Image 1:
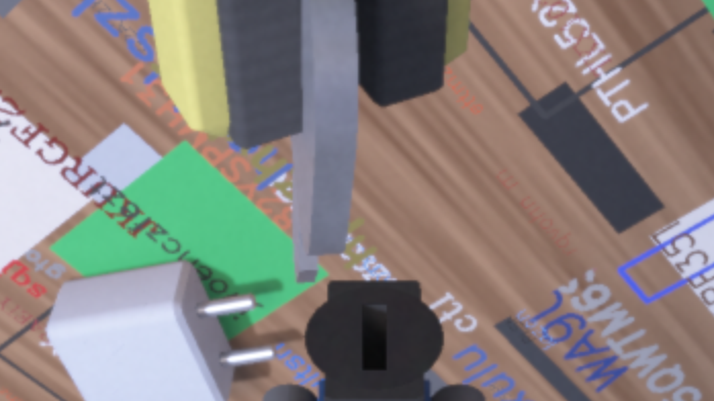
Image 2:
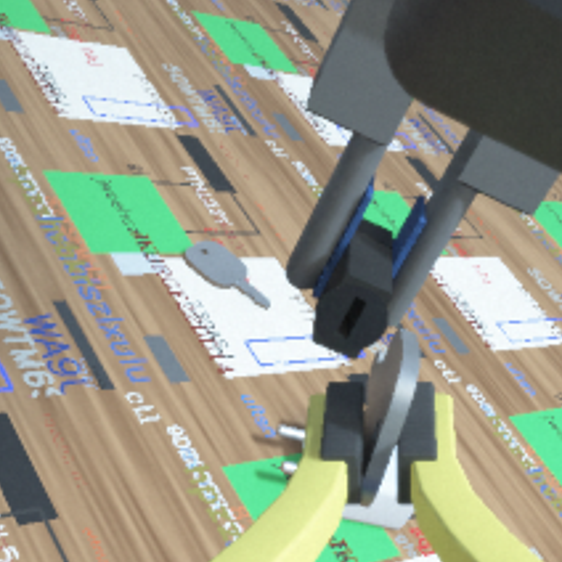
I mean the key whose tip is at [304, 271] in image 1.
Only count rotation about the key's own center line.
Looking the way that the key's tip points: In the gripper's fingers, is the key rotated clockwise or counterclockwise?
Clockwise
